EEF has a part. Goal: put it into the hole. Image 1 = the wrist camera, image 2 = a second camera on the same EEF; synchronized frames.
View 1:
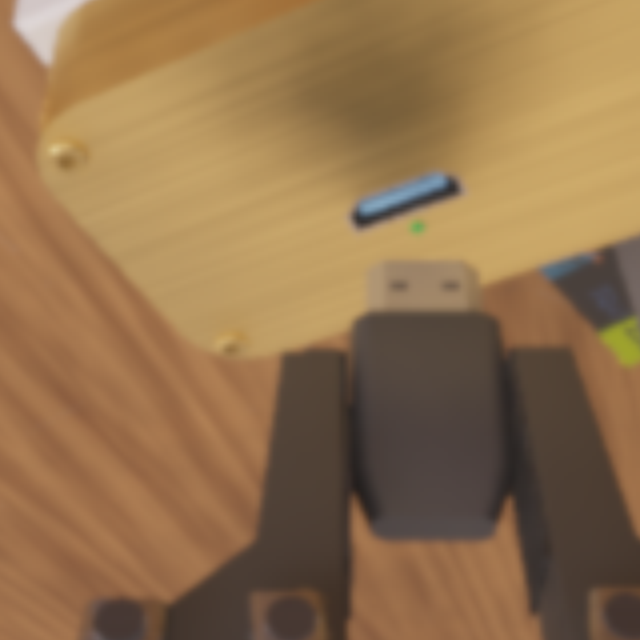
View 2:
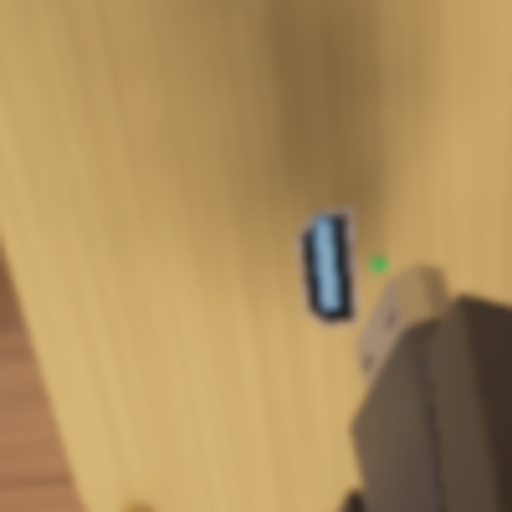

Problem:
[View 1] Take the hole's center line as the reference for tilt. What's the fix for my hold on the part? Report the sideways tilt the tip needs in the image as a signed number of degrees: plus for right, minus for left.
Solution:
-5°

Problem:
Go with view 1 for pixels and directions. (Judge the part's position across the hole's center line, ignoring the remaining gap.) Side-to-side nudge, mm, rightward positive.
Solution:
-1.0 mm

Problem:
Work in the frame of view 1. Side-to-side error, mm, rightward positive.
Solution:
1.0 mm

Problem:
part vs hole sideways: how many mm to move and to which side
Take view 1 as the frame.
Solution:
1.0 mm, left

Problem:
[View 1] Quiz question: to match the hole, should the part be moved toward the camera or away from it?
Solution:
Toward it

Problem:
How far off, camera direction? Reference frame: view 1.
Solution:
5.1 mm too far from the camera.

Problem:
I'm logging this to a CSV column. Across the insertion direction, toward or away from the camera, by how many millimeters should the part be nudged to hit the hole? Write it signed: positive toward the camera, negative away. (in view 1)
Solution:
5.1

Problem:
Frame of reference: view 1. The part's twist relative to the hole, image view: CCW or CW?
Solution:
CW

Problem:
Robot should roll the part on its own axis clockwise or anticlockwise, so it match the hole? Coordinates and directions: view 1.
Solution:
anticlockwise
